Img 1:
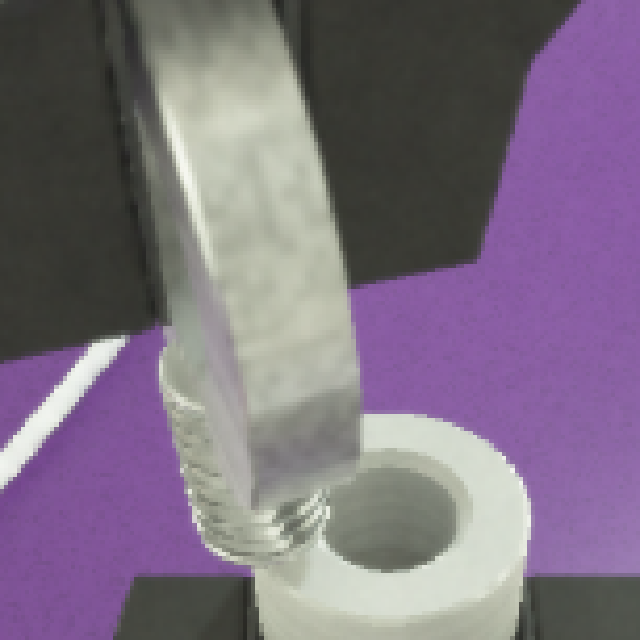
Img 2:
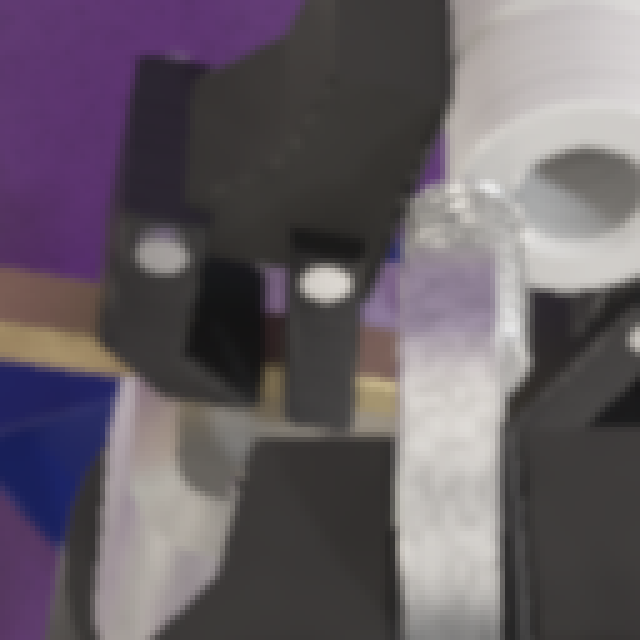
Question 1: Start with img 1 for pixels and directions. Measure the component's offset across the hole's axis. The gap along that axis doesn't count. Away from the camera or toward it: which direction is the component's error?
Toward the camera.
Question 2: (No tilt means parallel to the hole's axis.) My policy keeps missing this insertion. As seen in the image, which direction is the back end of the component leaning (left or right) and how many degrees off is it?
Left, 3 degrees
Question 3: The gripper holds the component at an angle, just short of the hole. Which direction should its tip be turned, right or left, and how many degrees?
Left, 3 degrees
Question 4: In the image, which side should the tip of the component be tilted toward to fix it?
Left
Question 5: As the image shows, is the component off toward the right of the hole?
No
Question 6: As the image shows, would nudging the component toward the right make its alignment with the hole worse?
No
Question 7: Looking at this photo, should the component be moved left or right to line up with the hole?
It should be moved right.
